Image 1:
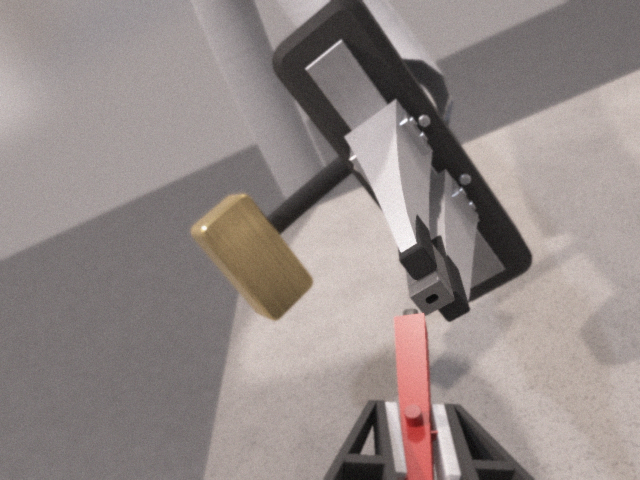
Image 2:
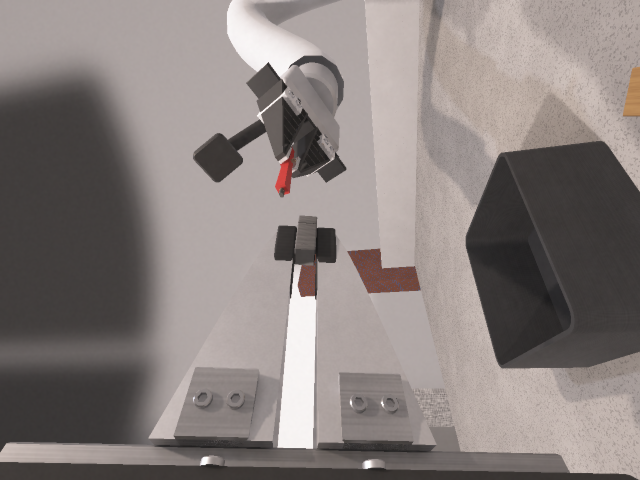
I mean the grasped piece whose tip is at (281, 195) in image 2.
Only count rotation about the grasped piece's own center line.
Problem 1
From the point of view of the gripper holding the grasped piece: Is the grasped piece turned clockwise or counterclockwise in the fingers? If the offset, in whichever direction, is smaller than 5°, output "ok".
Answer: Counterclockwise
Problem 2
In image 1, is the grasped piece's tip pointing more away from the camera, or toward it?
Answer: Away
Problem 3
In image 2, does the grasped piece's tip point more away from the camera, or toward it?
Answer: Toward
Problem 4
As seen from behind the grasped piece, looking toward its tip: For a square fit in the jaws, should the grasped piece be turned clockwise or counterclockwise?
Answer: Clockwise
